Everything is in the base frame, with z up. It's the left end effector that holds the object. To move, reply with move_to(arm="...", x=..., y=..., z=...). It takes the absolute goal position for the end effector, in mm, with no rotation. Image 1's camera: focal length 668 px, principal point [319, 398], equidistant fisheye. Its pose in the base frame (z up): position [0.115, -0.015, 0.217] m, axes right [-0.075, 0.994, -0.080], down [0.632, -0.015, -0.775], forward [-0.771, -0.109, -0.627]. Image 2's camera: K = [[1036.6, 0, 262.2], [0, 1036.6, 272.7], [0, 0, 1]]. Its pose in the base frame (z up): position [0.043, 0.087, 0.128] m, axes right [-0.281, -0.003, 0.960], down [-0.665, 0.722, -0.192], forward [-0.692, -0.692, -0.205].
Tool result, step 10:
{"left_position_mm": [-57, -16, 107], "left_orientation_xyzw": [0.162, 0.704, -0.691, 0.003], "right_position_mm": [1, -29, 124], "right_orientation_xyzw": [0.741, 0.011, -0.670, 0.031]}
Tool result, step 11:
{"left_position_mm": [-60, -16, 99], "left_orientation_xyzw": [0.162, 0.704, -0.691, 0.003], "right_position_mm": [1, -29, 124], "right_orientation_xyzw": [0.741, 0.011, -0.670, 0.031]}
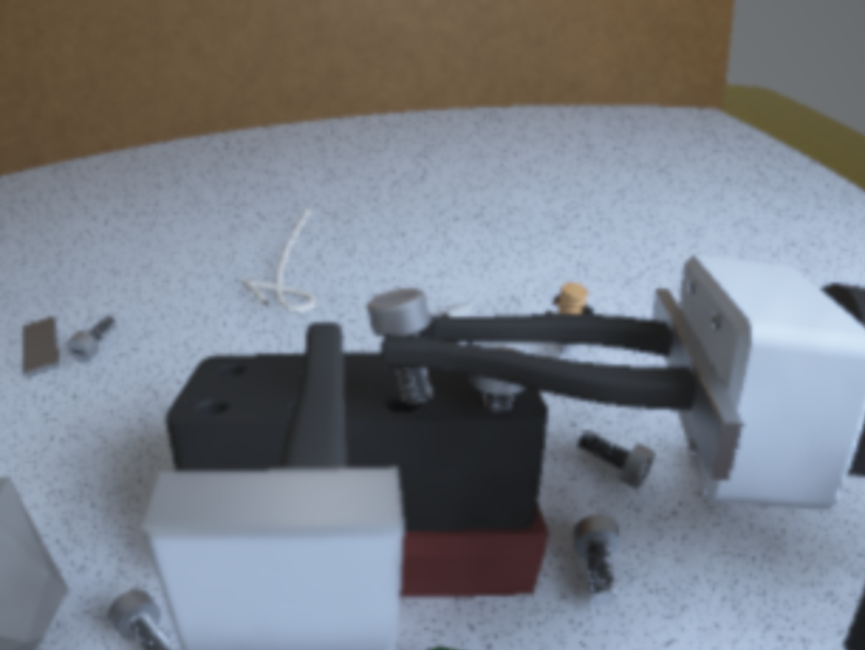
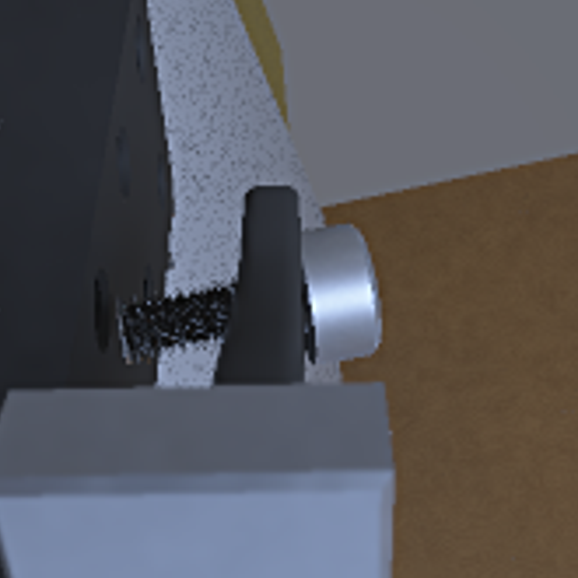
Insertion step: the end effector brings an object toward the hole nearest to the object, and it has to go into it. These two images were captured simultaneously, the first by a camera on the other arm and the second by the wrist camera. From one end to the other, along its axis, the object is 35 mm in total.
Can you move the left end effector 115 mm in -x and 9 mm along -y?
move_to(arm="left", x=-175, y=-25, z=99)
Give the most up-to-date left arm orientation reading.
[0.162, 0.704, -0.691, 0.003]
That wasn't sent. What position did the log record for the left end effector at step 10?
[-57, -16, 107]
